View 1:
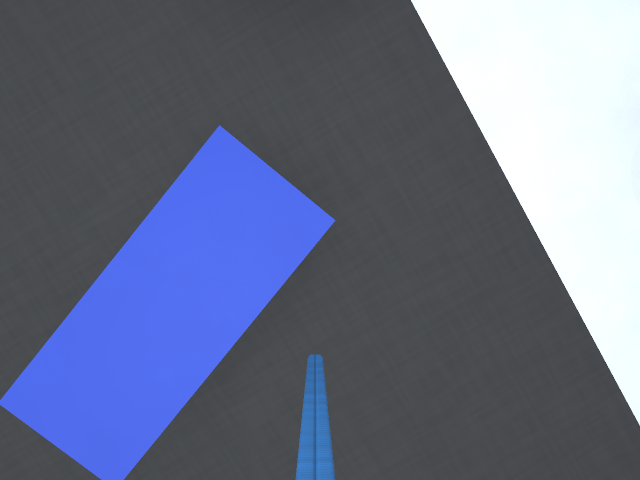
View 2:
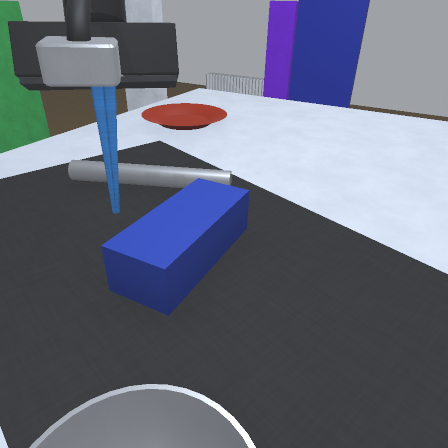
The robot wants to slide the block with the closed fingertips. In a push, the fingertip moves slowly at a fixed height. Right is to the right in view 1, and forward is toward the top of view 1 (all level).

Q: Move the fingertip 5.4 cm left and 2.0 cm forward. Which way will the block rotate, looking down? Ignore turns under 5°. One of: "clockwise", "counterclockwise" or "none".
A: none
